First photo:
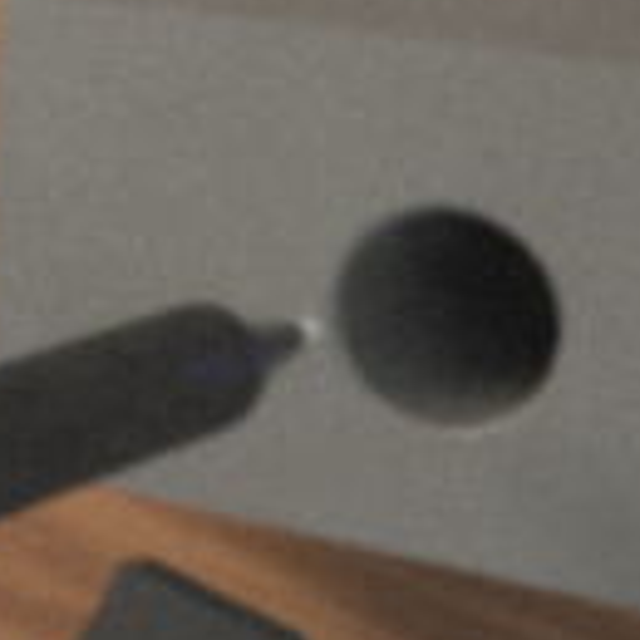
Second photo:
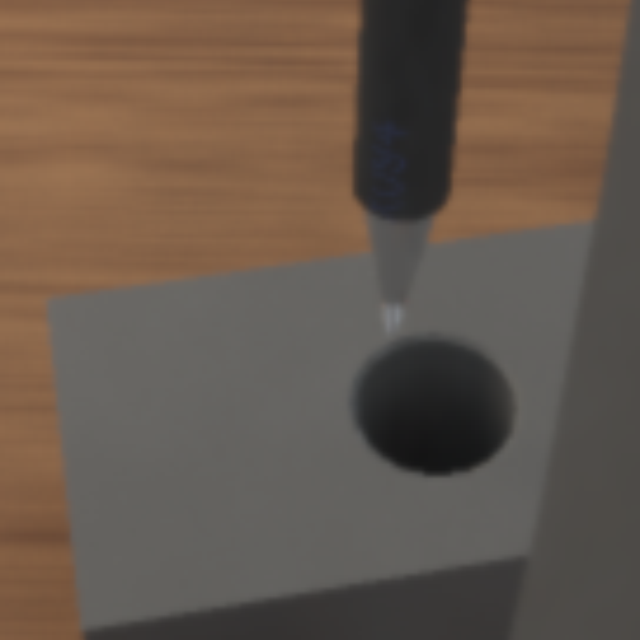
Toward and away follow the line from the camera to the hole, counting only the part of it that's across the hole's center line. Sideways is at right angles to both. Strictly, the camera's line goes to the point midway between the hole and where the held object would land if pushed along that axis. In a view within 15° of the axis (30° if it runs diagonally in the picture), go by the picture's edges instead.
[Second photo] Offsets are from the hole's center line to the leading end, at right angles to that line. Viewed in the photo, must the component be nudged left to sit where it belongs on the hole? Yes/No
No
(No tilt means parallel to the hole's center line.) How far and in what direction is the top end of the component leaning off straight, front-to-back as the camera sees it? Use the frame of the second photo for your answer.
5.7° away from the camera
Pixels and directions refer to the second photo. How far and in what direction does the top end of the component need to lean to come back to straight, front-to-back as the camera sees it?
5.7° toward the camera
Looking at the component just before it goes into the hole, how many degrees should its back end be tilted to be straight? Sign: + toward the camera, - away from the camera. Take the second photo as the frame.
+5.7°
